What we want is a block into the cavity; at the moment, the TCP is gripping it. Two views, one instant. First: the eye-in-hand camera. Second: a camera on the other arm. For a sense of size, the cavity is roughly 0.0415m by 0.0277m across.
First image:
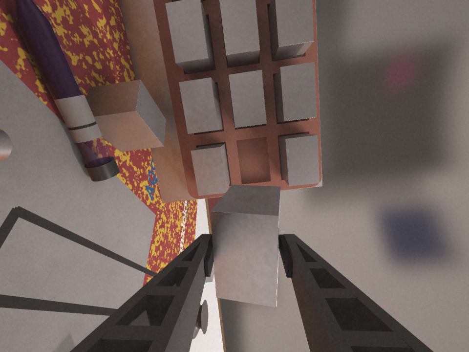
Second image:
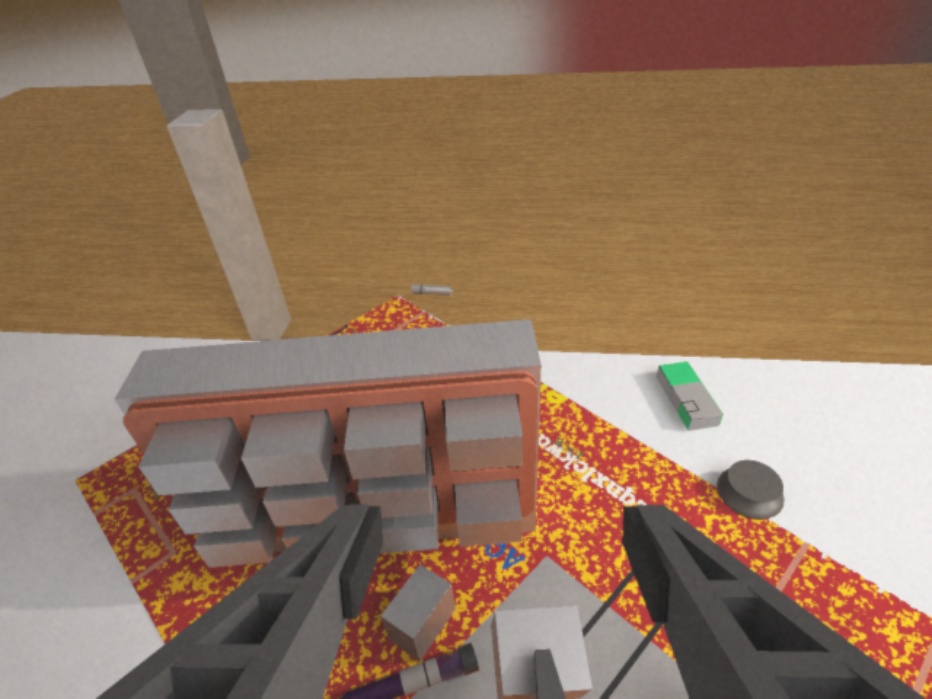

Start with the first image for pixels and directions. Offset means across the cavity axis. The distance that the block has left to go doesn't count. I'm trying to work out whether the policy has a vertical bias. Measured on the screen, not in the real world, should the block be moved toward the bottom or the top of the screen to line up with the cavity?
Top

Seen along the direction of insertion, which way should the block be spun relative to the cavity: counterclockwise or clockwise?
It should be spun counterclockwise.

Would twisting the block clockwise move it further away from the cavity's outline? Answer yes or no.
Yes

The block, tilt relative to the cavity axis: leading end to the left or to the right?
right

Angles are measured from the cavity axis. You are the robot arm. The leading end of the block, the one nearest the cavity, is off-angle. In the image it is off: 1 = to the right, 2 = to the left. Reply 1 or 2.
1

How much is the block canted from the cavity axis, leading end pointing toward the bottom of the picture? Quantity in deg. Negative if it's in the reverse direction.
-2

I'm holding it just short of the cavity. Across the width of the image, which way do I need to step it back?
To the right.
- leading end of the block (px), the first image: (256, 220)
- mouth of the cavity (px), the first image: (253, 161)
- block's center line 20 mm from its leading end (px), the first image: (250, 241)
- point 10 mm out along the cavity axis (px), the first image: (254, 163)
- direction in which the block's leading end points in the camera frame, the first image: [0.23, -0.25, 0.94]
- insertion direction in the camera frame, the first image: [0.05, -0.23, 0.97]
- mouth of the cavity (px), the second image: (484, 457)
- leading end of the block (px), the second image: (532, 615)
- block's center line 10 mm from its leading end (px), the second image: (535, 638)
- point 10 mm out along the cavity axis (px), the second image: (485, 471)
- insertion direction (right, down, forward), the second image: [-0.05, -0.65, 0.76]
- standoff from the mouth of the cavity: 92 mm
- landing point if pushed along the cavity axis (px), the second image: (510, 459)
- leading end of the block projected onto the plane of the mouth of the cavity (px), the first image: (251, 178)

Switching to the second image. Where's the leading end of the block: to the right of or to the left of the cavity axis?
right

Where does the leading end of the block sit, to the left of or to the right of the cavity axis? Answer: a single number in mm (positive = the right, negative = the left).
15
